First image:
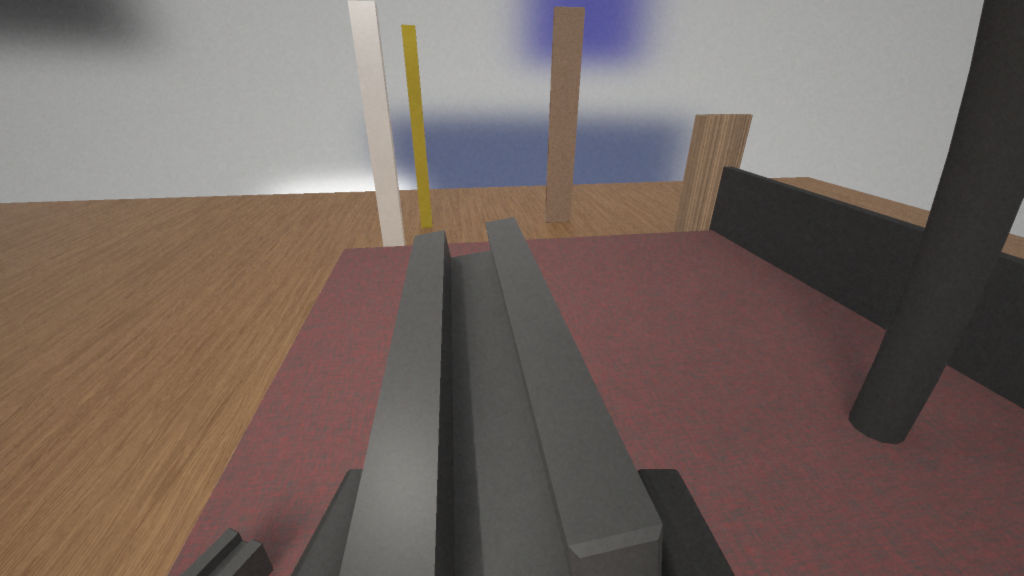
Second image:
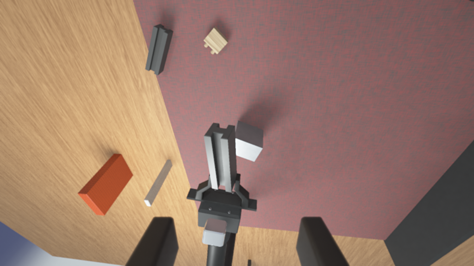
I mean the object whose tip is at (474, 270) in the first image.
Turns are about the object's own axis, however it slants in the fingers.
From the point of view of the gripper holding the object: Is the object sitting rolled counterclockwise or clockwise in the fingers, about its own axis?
Counterclockwise

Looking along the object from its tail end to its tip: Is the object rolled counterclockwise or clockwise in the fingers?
Counterclockwise

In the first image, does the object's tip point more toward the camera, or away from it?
Away
